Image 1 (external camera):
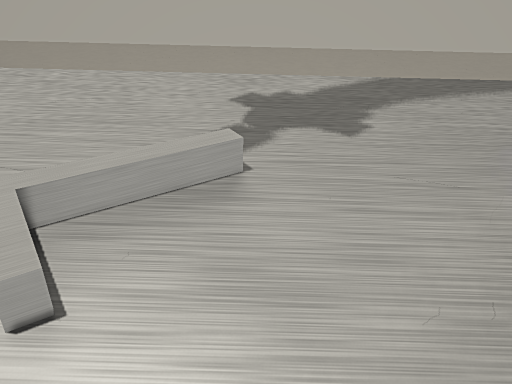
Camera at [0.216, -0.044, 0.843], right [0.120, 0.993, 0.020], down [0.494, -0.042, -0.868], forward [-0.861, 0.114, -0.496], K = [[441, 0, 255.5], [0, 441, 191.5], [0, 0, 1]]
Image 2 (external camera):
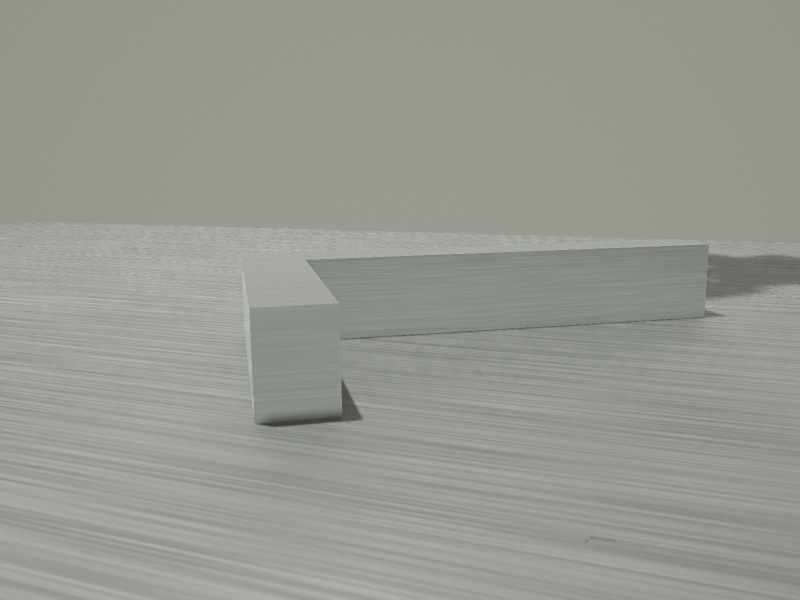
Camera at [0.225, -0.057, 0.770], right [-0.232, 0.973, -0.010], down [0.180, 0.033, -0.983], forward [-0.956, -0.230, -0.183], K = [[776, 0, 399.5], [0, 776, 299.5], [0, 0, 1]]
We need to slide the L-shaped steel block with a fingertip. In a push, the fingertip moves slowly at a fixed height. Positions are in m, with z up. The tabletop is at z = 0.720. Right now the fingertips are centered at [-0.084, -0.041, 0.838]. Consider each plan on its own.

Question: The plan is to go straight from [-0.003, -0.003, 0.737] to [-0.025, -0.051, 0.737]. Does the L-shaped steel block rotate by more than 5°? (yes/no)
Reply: yes

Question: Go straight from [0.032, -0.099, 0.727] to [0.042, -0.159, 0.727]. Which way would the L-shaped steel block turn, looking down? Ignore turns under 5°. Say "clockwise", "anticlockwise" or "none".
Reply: clockwise

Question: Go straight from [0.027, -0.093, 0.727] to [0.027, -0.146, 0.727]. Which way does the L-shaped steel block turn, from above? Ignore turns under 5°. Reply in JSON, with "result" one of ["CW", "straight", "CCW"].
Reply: {"result": "CW"}
